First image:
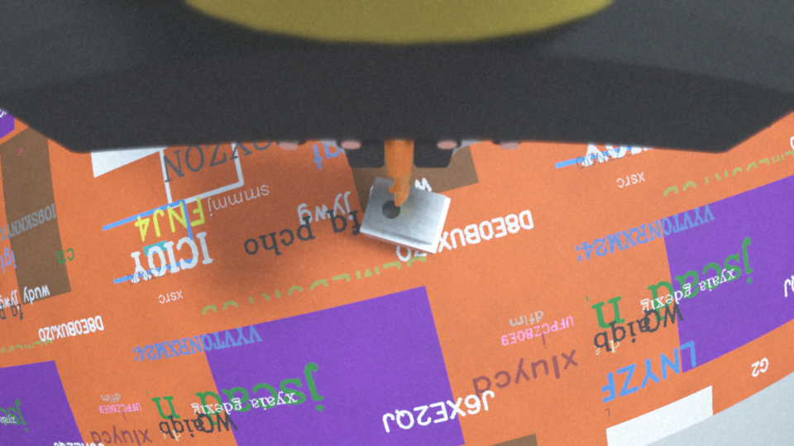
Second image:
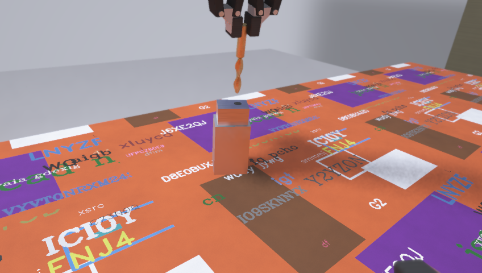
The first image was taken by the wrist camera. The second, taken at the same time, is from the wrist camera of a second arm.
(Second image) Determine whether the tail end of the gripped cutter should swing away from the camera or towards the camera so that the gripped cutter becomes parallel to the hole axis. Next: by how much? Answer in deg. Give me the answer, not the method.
Away, 6 degrees
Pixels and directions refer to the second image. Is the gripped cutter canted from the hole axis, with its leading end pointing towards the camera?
No
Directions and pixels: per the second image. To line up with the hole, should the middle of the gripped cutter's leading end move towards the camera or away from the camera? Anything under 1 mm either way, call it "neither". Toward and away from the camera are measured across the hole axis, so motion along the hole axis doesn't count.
Away
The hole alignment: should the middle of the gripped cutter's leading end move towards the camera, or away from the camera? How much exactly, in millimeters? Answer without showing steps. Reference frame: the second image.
Away, 4.5 mm
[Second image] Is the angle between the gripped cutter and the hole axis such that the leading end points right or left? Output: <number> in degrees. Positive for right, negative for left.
-1
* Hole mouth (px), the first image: (391, 209)
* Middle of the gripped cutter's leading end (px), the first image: (399, 197)
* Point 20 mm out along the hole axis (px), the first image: (389, 203)
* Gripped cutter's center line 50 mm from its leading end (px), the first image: (399, 154)
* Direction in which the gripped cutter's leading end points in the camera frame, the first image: [0.00, 0.22, 0.98]
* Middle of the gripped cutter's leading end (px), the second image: (236, 91)
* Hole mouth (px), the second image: (237, 103)
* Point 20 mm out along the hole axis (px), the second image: (239, 86)
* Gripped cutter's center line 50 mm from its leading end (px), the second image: (241, 46)
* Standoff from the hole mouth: 16.2 mm
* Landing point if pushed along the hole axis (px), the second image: (235, 105)
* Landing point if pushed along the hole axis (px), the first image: (399, 203)
